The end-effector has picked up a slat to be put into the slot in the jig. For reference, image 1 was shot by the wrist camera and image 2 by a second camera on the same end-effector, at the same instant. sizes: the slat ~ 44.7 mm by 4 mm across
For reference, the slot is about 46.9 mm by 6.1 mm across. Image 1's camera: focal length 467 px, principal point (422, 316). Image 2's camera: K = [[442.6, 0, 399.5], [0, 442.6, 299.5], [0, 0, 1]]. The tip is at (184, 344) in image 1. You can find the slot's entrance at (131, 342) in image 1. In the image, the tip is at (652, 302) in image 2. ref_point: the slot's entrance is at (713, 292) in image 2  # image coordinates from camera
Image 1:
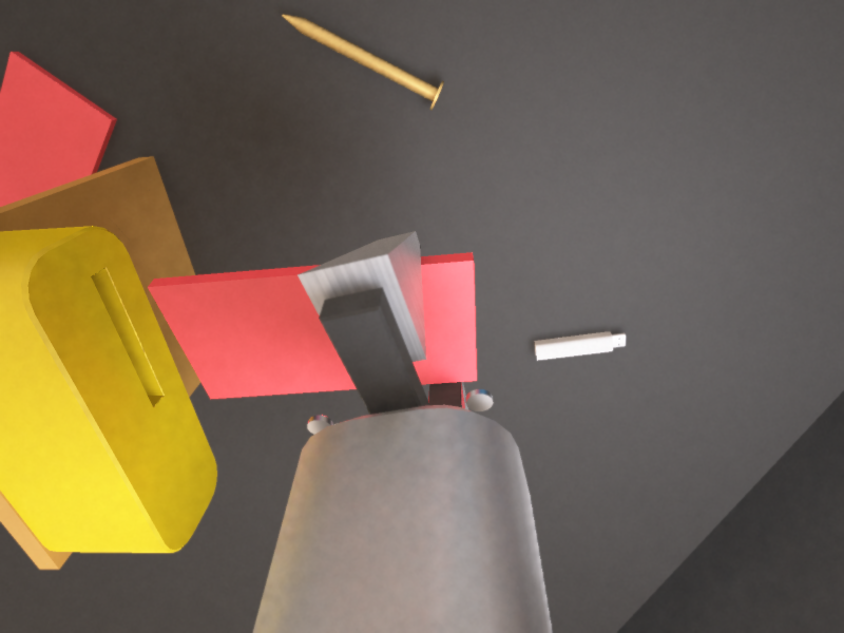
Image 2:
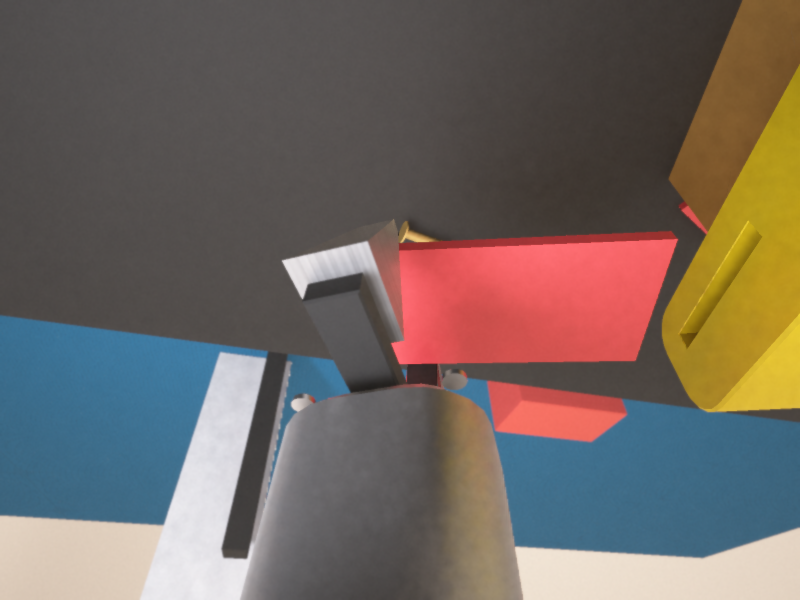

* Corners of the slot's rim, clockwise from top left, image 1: (91, 277), (106, 267), (163, 395), (153, 407)
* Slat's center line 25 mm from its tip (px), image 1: (266, 338)
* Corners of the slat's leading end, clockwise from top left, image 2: (671, 231), (678, 239), (635, 360), (631, 351)
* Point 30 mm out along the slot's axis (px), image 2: (607, 299)
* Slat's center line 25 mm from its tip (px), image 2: (562, 304)
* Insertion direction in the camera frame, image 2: [1.00, -0.06, -0.06]
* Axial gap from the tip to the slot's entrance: 18 mm
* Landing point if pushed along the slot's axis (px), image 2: (717, 298)
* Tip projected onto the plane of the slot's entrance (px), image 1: (127, 346)
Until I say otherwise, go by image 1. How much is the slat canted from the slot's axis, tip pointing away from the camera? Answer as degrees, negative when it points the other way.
-2
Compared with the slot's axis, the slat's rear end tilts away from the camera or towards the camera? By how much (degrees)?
2 degrees away
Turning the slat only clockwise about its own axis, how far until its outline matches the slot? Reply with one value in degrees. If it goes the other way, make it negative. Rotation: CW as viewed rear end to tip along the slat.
9
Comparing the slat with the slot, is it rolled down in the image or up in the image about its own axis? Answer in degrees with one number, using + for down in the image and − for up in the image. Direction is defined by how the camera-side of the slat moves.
9
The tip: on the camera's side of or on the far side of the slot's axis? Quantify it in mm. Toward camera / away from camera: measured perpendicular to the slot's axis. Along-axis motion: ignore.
2 mm to the camera's side
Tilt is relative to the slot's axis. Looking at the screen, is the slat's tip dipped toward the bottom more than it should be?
Yes
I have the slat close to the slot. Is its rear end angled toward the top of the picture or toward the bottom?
Top
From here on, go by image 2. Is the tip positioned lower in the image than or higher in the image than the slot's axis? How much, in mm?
2 mm lower
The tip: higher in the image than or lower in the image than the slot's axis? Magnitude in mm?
2 mm lower
